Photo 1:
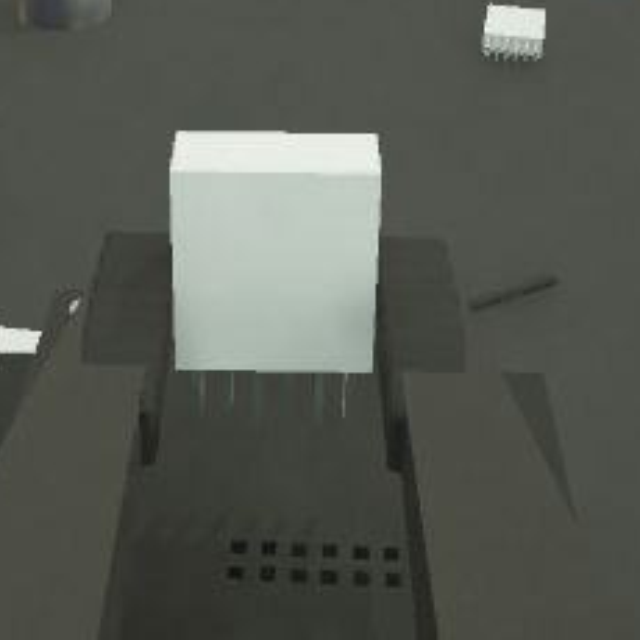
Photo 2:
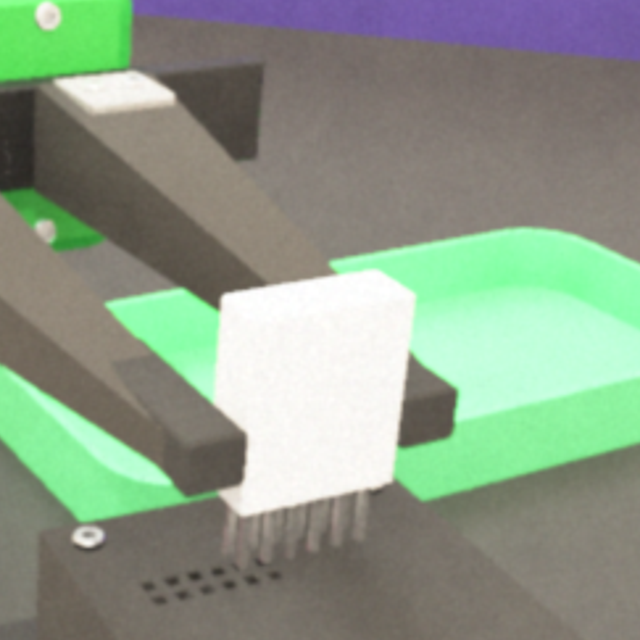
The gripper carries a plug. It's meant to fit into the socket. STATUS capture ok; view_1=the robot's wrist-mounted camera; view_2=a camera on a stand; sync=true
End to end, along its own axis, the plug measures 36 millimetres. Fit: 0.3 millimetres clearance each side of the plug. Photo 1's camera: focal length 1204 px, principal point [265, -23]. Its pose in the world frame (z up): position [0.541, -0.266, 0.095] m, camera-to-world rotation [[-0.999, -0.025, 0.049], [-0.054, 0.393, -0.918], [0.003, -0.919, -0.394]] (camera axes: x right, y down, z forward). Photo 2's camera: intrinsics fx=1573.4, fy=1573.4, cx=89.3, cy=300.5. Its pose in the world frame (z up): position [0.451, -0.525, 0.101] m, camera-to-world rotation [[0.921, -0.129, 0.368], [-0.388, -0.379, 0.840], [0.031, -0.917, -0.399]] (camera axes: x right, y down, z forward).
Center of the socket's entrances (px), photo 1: [314, 562]
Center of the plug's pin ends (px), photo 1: [273, 411]
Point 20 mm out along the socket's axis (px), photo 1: [317, 425]
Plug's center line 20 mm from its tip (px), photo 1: [274, 270]
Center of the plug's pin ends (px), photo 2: [293, 545]
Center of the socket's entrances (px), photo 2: [212, 580]
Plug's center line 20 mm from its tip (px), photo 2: [307, 409]
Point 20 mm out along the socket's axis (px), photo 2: [222, 451]
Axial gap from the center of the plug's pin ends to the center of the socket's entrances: 11.1 mm
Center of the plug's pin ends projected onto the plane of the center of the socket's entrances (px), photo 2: [286, 617]
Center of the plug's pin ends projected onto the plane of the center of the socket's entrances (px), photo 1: [272, 482]
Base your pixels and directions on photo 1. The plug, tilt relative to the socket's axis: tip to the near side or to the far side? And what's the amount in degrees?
Near side, 1°
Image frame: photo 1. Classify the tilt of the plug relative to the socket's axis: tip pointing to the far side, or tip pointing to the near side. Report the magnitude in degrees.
Near side, 1°
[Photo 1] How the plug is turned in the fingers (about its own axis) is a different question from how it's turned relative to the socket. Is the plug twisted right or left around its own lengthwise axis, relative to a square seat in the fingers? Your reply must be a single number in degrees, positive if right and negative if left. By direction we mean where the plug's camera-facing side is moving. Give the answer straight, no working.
0
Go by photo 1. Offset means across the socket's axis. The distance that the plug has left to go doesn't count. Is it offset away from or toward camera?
Away
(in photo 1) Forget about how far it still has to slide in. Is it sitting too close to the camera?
No
